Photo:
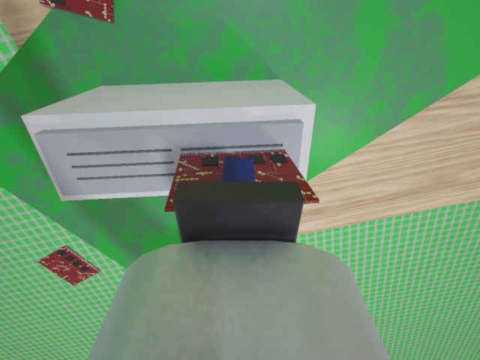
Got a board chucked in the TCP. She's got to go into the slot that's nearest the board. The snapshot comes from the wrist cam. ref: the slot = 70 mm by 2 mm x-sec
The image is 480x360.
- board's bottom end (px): [233, 152]
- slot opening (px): [231, 147]
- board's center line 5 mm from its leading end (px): [233, 155]
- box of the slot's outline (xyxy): [181, 143, 281, 151]
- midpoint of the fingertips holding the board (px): [238, 175]
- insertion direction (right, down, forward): [-0.05, -0.50, 0.87]
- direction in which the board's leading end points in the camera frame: [-0.09, -0.48, 0.87]
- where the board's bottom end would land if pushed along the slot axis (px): [233, 150]

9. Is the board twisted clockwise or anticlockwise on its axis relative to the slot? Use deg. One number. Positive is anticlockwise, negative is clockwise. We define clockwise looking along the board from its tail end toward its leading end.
-1

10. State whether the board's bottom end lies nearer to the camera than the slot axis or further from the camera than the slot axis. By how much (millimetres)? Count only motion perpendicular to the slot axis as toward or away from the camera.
further, 2 mm

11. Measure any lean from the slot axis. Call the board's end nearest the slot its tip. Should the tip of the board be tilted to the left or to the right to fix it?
The tip should be tilted to the right.

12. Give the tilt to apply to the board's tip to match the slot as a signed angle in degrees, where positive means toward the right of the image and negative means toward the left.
+3°
